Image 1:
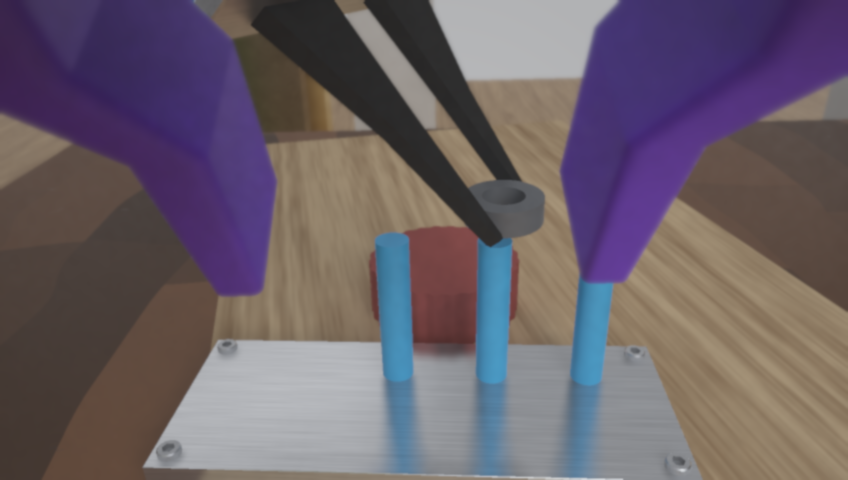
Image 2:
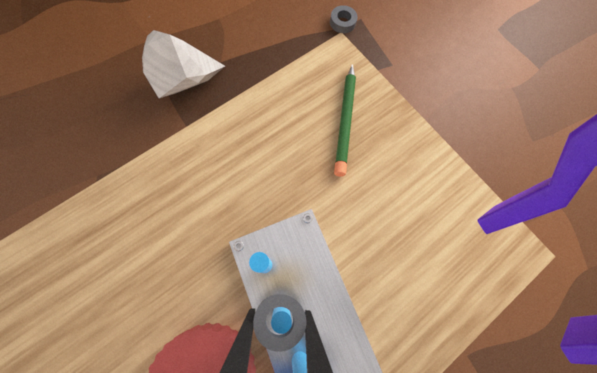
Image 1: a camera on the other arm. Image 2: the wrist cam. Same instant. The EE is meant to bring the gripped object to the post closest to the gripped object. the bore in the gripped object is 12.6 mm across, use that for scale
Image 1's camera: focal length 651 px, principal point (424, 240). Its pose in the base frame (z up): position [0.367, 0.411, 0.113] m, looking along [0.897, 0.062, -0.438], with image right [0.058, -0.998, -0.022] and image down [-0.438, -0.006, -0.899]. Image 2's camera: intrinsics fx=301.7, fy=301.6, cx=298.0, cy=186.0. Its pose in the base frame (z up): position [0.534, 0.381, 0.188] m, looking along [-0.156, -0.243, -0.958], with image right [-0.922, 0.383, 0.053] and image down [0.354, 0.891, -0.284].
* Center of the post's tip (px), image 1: (495, 240)
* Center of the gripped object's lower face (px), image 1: (503, 220)
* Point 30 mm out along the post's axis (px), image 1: (497, 143)
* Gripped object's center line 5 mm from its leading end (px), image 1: (503, 204)
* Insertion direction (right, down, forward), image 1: [0.02, 0.90, 0.44]
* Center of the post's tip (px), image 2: (281, 322)
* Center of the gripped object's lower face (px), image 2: (279, 319)
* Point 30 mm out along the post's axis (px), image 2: (281, 333)
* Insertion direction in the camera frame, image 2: [-0.05, 0.28, 0.96]
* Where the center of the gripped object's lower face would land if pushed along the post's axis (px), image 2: (279, 318)
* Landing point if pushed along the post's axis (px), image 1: (502, 240)
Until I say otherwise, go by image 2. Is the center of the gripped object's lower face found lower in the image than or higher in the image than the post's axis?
Higher
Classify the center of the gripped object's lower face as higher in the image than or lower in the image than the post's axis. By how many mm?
Higher, 2 mm
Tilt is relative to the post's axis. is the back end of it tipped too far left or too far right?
right
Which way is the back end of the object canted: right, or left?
It's canted right.
